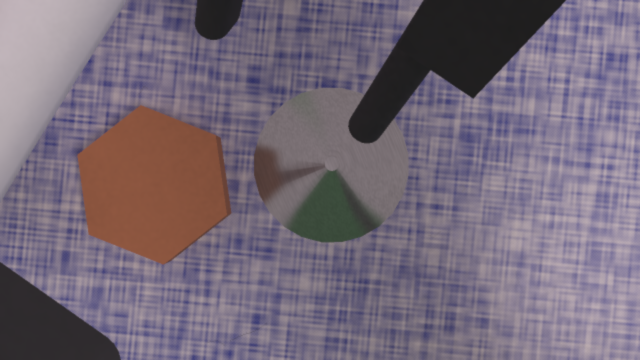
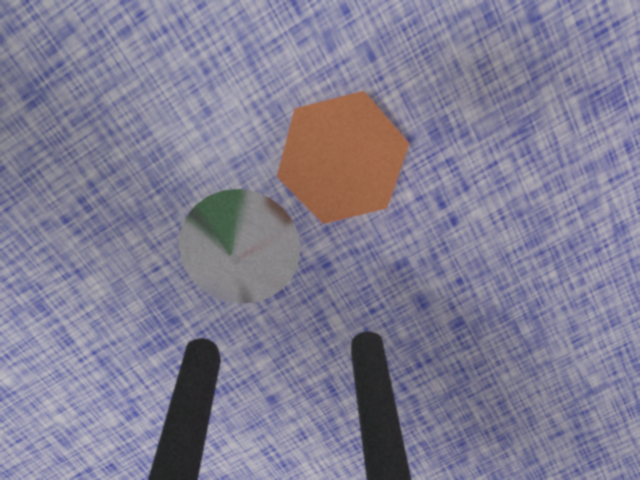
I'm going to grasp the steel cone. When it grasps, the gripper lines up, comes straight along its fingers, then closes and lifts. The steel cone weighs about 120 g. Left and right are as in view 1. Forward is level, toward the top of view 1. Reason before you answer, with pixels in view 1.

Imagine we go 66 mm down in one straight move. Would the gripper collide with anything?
Path of the gripper's tip: [293, 70] to [298, 94]
Height above the table: 67 mm to 1 mm
After 57 mm, a finger hits the steel cone at [347, 143].
Answer: Yes.
